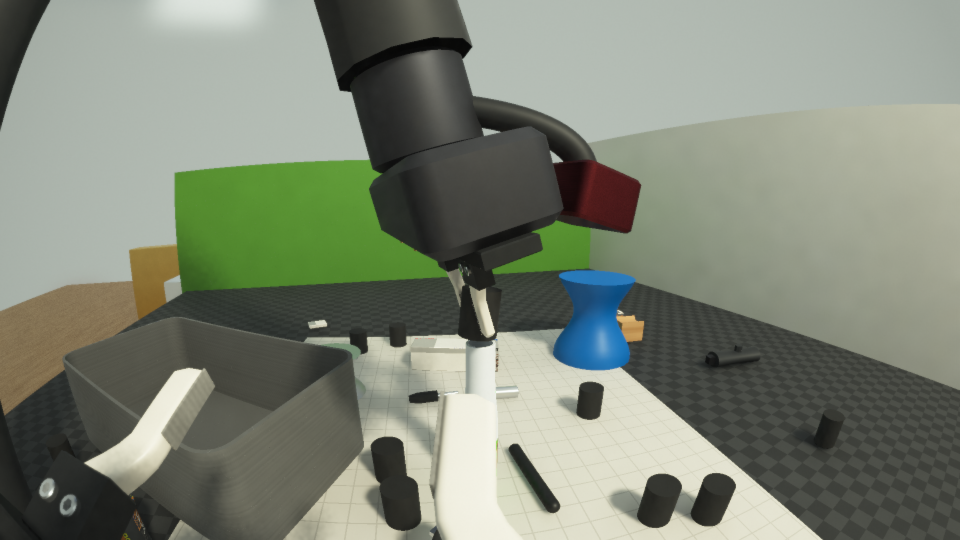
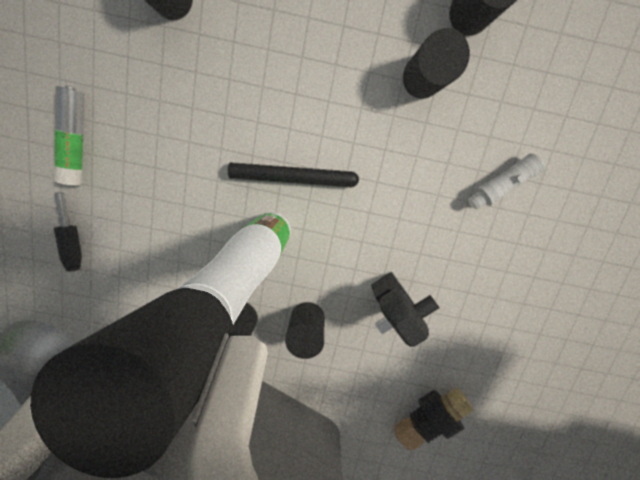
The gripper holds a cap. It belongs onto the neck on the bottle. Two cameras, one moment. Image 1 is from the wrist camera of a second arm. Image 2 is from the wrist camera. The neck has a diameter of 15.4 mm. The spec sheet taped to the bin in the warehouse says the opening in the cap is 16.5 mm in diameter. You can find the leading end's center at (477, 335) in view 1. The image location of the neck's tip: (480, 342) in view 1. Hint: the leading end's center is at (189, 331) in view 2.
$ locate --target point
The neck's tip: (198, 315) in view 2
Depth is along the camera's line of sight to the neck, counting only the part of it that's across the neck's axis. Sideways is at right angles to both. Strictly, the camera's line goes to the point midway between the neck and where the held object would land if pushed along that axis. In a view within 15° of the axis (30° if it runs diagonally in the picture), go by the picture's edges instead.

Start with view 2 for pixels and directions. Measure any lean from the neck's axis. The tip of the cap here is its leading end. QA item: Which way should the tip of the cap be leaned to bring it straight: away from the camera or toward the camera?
The tip should be leaned 4° toward the camera.
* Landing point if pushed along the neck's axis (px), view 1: (477, 342)
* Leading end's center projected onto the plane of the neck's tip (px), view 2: (197, 322)
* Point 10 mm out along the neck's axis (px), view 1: (480, 324)
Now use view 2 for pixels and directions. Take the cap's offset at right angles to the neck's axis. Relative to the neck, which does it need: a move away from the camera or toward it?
toward
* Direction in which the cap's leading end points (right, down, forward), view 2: [0.04, -0.13, 0.99]
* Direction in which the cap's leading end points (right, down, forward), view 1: [-0.10, 0.99, 0.12]
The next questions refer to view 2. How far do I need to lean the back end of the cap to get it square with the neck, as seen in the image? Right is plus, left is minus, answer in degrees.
5°
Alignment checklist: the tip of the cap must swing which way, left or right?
left
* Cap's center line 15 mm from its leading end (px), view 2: (146, 372)
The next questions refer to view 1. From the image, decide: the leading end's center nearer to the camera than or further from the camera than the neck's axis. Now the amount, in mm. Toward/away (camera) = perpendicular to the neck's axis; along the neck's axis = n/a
0 mm
